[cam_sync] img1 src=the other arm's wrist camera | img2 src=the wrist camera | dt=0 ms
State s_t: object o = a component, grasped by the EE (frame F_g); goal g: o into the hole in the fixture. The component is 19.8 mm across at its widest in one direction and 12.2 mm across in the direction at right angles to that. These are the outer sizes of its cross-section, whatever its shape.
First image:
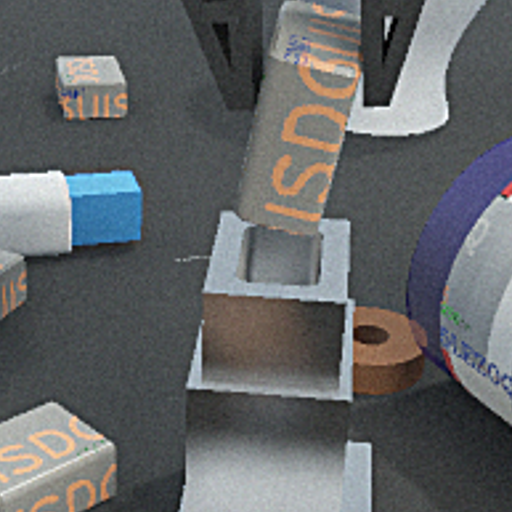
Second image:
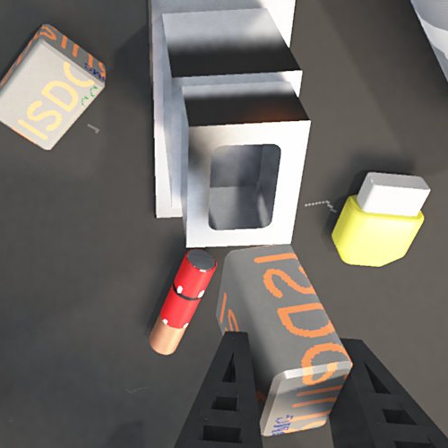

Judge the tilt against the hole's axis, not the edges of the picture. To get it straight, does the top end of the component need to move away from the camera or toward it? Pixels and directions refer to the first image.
Away
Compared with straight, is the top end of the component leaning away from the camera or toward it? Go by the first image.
Toward
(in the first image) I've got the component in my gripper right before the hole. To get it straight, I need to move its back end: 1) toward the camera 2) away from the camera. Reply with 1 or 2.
2
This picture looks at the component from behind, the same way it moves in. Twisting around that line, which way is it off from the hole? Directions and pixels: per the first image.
Clockwise.
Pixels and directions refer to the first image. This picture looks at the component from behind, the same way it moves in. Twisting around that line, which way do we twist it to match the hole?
Counterclockwise.
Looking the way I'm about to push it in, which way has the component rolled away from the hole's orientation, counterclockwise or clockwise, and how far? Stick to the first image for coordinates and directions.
Clockwise, 2°.
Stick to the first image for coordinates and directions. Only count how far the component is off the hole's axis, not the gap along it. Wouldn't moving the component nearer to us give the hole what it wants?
No
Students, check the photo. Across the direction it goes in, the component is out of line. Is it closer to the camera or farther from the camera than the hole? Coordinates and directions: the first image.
Closer
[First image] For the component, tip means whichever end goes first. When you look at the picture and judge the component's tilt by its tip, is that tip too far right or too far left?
The tip is too far left.
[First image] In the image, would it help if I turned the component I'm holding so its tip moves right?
Yes
